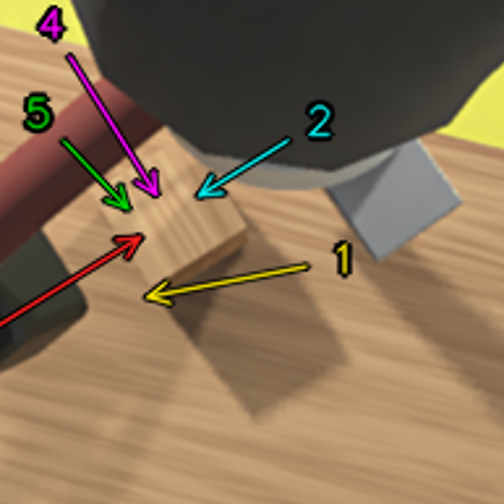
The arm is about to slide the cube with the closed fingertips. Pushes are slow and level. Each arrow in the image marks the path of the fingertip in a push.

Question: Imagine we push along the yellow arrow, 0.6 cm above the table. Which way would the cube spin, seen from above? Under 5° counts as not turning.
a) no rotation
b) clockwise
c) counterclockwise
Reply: b
